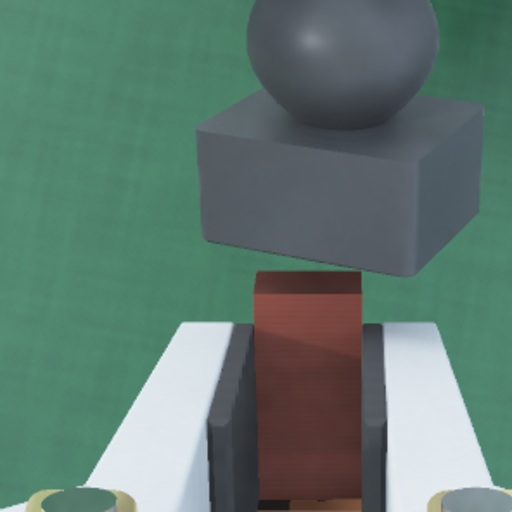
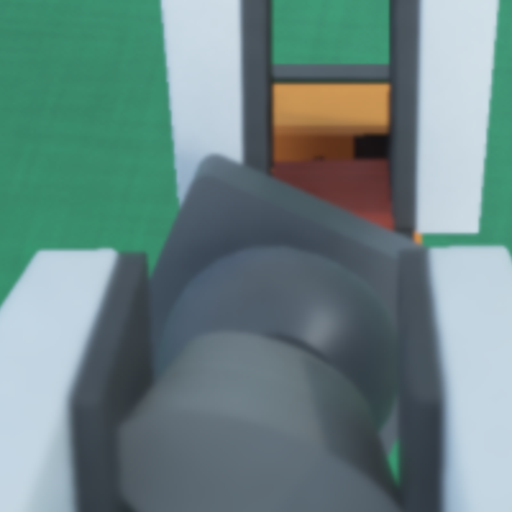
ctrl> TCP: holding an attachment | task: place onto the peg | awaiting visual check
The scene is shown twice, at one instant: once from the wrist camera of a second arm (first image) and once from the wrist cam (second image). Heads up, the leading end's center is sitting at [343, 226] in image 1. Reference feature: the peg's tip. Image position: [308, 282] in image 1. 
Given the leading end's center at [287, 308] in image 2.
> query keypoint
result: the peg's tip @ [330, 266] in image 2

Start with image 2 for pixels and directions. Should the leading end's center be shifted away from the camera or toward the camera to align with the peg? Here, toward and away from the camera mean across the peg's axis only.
Toward

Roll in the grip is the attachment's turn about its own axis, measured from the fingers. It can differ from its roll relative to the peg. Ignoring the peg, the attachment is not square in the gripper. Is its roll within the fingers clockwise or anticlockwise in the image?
Clockwise

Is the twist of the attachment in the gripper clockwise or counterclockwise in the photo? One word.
clockwise

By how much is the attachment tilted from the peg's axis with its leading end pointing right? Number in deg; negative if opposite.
0

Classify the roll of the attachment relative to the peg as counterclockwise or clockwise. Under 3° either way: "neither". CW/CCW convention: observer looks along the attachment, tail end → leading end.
Clockwise

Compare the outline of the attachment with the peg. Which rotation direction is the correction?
Counterclockwise

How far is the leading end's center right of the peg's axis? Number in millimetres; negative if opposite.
-3.2

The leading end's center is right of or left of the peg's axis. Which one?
Left

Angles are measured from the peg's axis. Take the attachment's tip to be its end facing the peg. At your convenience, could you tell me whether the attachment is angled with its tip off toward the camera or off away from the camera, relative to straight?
Away

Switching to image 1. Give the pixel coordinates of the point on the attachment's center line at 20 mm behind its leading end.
[342, 10]

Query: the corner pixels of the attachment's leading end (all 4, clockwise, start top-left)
[196, 241], [284, 179], [483, 211], [412, 281]

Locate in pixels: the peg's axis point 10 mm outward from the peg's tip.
[306, 178]

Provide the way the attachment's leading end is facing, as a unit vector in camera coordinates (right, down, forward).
[0.00, 0.86, 0.51]

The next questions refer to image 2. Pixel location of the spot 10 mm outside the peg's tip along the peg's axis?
[329, 304]

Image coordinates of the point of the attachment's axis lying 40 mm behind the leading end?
[269, 458]

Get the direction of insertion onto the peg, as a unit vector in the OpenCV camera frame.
[-0.04, -0.37, 0.93]

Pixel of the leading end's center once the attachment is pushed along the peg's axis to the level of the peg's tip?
[289, 289]

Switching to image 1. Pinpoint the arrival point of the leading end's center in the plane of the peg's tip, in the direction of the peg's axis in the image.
[343, 275]

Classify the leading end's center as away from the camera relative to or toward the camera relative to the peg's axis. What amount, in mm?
Away, 1.9 mm
